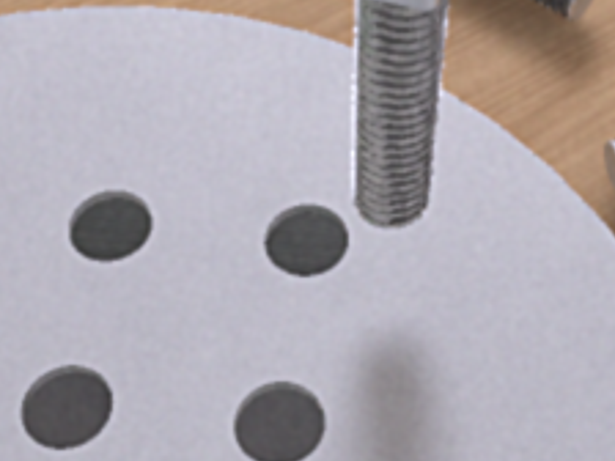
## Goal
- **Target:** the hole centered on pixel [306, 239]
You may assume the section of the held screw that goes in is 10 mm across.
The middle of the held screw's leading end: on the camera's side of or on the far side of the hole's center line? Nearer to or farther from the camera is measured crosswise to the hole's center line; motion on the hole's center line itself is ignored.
Camera's side
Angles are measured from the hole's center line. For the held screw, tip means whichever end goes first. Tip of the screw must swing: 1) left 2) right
2
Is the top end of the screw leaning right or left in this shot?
Right.
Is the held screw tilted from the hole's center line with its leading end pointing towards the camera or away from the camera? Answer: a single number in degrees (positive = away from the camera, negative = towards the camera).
-1
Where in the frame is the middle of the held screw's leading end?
(390, 198)
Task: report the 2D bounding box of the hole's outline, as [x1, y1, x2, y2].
[264, 204, 348, 276]
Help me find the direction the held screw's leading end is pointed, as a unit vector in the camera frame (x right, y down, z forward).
[-0.05, 0.62, 0.78]
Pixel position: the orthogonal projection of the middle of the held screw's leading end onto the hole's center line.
(300, 176)
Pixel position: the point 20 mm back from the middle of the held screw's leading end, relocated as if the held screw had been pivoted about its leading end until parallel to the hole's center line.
(389, 102)
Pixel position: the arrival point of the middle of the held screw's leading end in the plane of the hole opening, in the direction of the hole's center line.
(391, 261)
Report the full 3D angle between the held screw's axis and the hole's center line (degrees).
3
